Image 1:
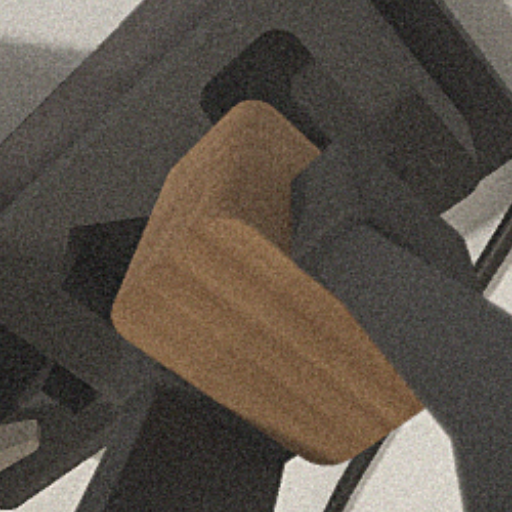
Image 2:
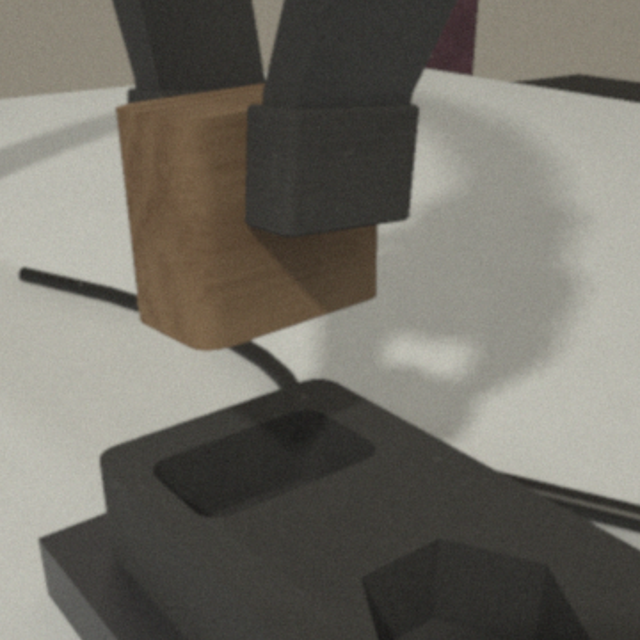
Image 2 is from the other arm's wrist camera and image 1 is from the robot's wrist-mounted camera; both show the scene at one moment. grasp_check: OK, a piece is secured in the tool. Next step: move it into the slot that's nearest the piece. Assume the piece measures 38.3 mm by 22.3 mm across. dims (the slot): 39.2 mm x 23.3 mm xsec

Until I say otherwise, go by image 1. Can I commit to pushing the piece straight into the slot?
No. Twist the piece 3° clockwise, as seen from its rear end. Then slide it straight in.
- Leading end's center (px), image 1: (295, 218)
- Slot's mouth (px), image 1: (306, 136)
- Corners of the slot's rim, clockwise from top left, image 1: (188, 99), (279, 17), (416, 172), (328, 236)
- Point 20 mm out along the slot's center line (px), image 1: (299, 186)
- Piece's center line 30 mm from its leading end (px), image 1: (283, 337)
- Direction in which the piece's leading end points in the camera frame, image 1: [-0.03, -0.58, 0.82]
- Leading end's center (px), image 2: (260, 305)
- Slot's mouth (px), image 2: (265, 458)
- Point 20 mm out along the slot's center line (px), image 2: (262, 361)
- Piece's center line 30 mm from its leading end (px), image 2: (251, 123)
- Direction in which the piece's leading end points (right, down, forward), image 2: [0.05, 0.89, 0.45]
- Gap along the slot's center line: 30.5 mm
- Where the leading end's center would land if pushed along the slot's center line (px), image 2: (265, 458)
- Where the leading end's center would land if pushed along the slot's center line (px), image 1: (306, 136)
